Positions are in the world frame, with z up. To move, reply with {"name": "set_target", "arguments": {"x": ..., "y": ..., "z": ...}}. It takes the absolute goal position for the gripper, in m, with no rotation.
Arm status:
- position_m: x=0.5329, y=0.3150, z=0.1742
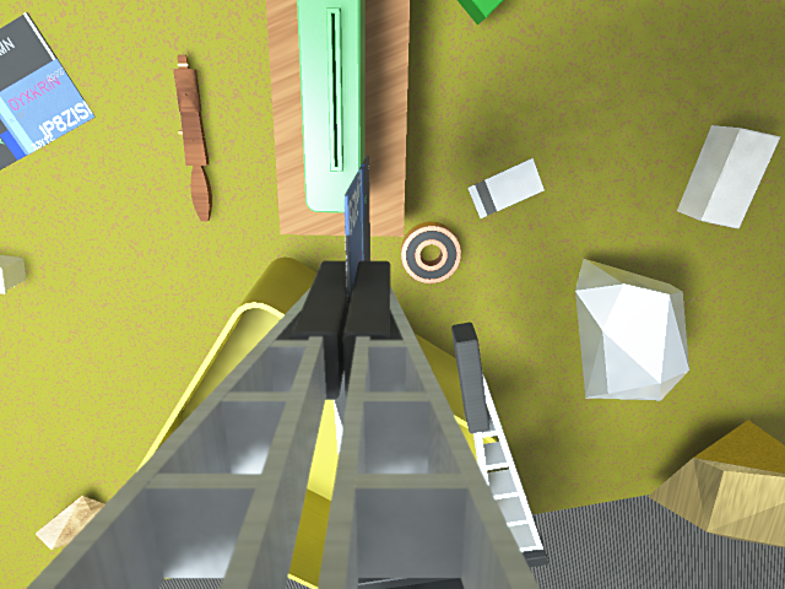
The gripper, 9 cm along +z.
{"name": "set_target", "arguments": {"x": 0.5329, "y": 0.3150, "z": 0.2642}}
